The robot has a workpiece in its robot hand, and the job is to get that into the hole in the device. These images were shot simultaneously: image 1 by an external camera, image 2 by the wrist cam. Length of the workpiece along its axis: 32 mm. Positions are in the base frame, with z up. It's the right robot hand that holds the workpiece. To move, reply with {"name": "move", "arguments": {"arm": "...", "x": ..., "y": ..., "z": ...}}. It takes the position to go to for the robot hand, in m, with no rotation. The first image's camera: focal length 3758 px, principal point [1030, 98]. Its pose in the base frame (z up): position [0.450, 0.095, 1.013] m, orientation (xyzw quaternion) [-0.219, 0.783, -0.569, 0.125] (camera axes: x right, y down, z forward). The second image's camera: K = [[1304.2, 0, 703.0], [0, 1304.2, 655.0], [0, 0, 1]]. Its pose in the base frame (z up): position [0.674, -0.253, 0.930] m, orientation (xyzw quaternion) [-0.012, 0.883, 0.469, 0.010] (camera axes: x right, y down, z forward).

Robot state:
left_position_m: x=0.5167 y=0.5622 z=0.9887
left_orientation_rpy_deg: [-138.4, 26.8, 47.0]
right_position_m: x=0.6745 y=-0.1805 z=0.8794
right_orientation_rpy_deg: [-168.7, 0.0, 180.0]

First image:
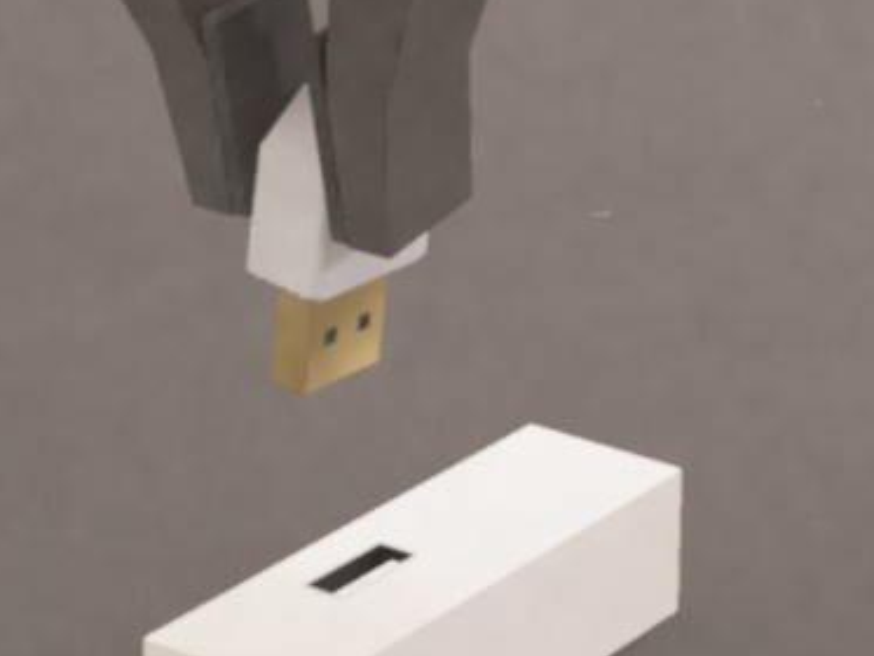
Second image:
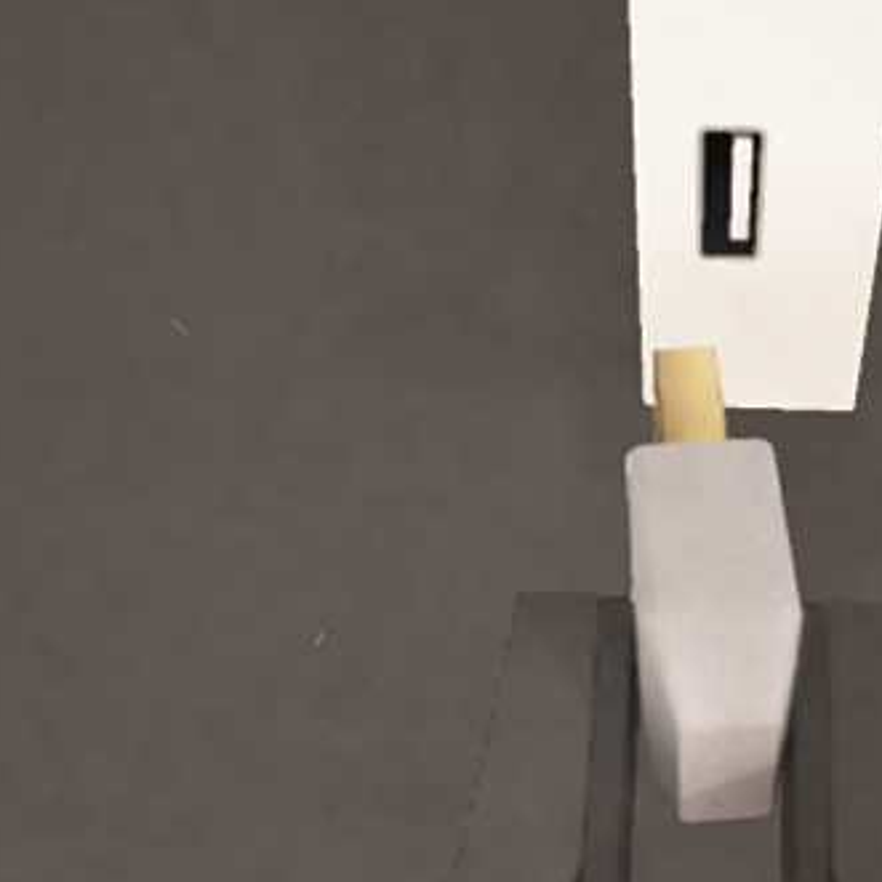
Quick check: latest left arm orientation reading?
[-138.4, 26.8, 47.0]
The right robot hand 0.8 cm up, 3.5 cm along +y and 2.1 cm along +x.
{"name": "move", "arguments": {"arm": "right", "x": 0.6955, "y": -0.1455, "z": 0.8874}}
